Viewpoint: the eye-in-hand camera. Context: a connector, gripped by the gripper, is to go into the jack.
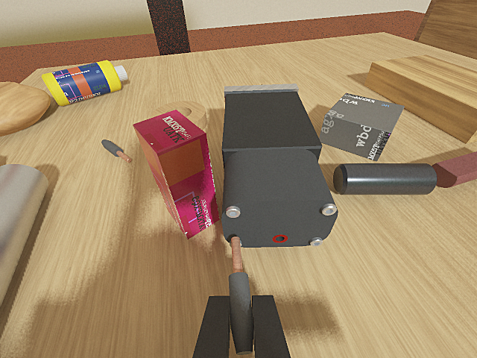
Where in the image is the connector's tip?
(235, 237)
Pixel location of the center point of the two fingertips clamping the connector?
(241, 306)
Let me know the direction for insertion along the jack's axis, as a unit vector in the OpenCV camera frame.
[-0.01, -0.69, 0.72]
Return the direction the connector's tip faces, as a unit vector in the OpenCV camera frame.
[-0.08, -0.68, 0.73]
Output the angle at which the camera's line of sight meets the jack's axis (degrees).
59
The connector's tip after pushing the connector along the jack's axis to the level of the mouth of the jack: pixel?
(235, 233)
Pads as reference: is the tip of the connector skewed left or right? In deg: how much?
4 degrees left
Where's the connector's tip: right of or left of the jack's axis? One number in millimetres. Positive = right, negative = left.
-21.2
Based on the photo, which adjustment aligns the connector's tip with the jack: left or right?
right
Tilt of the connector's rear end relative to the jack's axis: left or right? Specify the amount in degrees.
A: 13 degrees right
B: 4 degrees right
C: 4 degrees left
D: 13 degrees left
B
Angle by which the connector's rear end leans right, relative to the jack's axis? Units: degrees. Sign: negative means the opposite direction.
4
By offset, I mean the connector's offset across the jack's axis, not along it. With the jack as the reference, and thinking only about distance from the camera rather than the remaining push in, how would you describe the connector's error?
Closer to the camera than the target
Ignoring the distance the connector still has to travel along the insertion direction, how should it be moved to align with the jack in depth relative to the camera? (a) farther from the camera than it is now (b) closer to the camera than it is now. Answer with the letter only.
a
